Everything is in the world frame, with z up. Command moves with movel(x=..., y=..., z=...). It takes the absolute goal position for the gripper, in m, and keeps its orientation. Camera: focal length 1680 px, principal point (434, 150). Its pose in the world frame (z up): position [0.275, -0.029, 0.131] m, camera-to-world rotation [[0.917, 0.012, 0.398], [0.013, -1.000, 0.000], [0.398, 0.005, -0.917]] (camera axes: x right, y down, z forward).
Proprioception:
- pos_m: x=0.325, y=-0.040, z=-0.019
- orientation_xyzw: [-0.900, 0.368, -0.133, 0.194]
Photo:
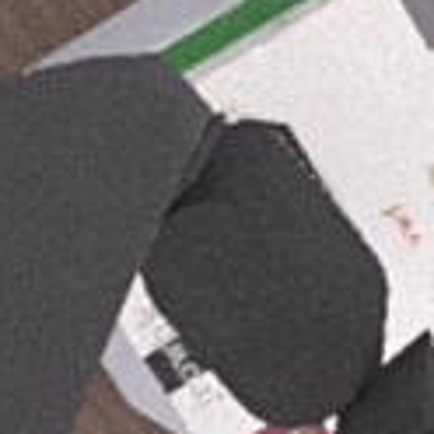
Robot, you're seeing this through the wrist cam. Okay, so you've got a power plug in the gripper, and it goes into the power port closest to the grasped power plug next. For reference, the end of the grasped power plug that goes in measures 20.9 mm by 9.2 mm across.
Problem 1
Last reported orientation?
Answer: [-0.900, 0.368, -0.133, 0.194]

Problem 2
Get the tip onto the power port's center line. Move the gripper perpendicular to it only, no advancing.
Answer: movel(x=0.325, y=-0.040, z=-0.019)
